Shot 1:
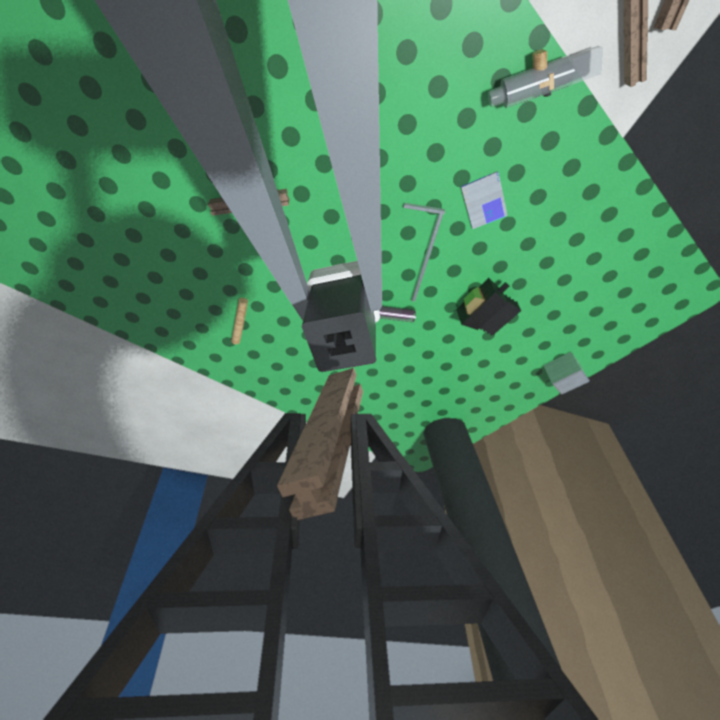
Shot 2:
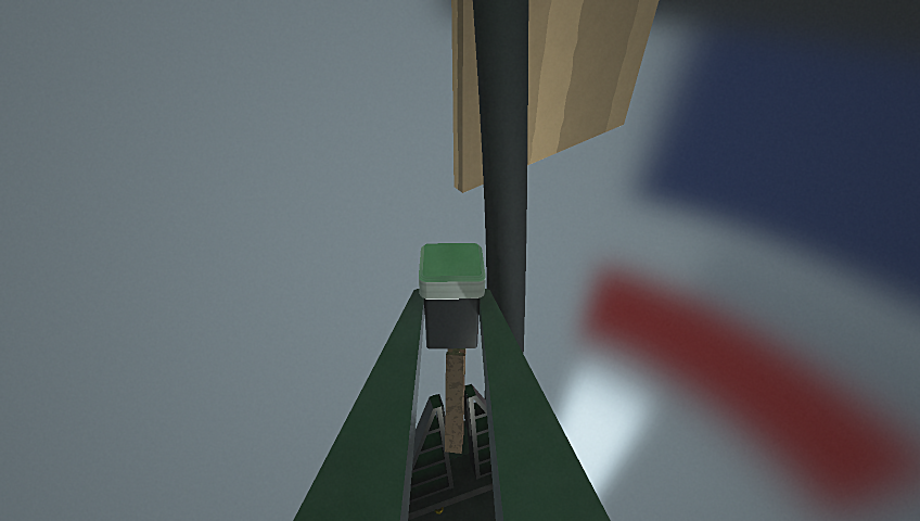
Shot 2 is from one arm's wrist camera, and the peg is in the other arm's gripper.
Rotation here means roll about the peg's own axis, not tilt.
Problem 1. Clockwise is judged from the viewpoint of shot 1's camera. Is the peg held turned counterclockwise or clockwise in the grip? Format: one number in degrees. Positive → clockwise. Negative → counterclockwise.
-23
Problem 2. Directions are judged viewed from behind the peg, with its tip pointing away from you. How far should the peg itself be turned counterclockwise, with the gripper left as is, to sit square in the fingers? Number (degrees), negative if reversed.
-23
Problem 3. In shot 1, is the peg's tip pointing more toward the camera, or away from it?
Away
